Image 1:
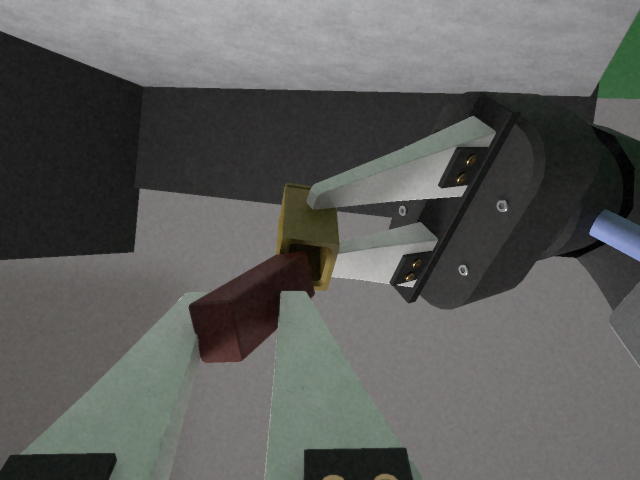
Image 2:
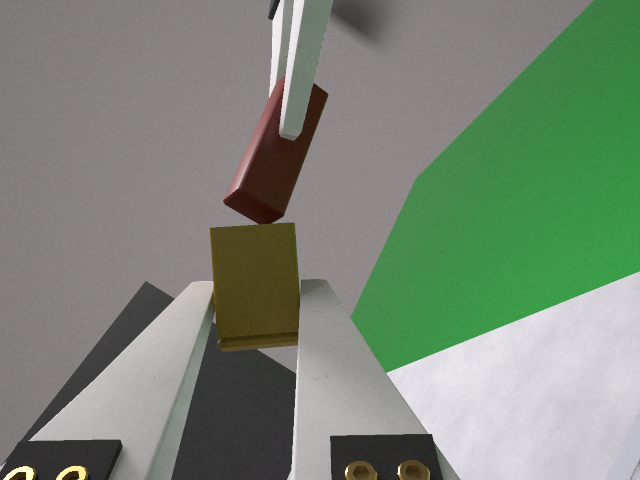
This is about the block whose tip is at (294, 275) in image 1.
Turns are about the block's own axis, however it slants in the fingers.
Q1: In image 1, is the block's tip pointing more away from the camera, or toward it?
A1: Away
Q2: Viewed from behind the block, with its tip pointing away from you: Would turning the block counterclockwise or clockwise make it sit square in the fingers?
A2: Clockwise
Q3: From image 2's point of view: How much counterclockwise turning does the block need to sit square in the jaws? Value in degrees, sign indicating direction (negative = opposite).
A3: 11
